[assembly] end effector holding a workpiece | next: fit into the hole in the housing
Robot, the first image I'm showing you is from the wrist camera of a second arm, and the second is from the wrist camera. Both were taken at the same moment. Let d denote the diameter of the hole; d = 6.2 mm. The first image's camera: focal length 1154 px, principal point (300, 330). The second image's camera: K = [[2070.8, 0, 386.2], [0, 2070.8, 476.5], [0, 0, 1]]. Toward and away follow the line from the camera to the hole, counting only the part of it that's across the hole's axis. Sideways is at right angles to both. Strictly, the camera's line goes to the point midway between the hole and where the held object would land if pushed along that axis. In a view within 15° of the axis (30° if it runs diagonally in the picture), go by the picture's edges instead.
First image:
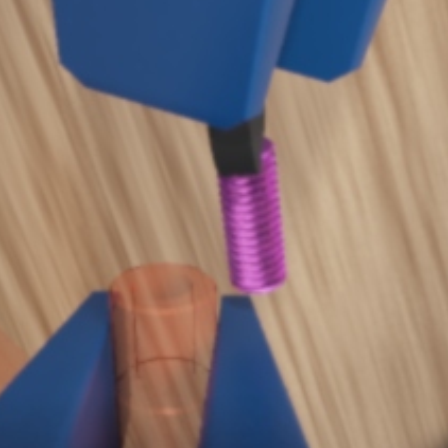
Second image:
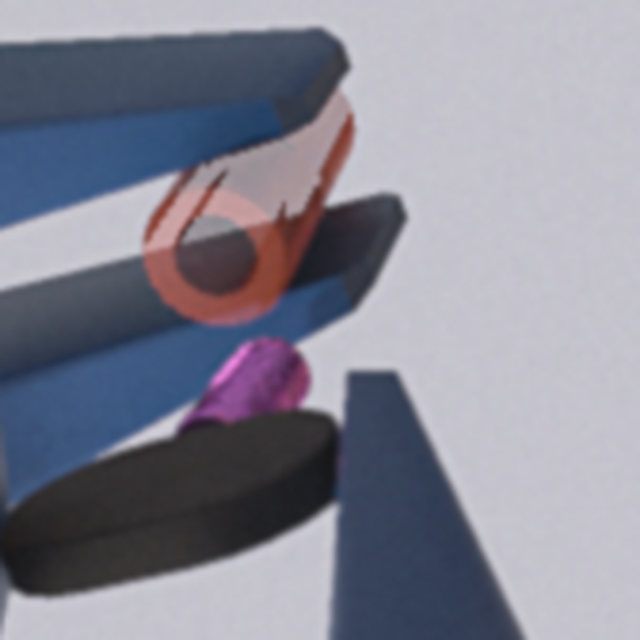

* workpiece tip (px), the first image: (258, 279)
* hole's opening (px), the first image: (162, 285)
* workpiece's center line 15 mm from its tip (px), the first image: (244, 146)
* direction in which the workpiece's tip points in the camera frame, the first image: [0.07, 0.83, 0.56]
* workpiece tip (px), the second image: (274, 374)
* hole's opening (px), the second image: (215, 256)
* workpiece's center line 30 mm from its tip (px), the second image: (133, 547)
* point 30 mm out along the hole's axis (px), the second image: (105, 444)
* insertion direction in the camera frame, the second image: [0.14, -0.46, 0.87]
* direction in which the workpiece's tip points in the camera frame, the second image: [0.24, -0.39, 0.89]
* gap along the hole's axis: 0 mm
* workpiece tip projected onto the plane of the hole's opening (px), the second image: (275, 371)
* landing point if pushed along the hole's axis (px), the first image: (258, 283)
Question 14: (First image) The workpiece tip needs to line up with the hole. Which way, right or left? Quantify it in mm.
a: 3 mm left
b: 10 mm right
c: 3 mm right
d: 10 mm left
d
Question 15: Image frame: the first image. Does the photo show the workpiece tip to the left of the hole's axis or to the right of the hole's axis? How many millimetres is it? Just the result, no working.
right, 10 mm
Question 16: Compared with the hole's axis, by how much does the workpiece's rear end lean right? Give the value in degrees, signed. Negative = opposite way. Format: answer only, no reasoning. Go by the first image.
-6
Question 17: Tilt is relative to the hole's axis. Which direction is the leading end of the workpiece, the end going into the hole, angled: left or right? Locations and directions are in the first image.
right
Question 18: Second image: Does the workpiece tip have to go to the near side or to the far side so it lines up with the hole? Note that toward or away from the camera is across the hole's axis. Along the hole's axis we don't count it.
near side
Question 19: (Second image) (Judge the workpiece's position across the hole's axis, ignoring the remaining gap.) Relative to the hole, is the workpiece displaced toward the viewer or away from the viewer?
Away from the viewer
